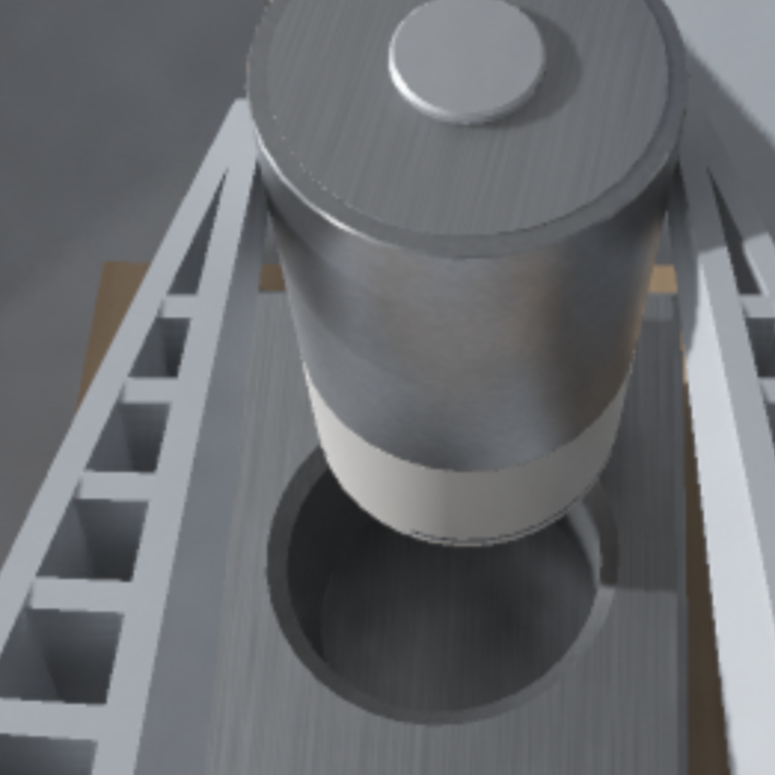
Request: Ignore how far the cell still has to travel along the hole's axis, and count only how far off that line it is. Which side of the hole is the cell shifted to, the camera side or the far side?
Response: The far side, 13 mm.
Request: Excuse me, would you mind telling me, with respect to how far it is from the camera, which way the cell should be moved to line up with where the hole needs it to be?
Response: Nearer the camera
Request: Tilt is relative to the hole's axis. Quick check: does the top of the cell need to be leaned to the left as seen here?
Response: Yes.
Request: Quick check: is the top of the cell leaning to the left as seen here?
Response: No.
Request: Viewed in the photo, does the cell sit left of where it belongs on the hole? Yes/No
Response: No
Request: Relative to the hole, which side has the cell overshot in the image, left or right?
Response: Right
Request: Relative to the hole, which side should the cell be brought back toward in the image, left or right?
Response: Left
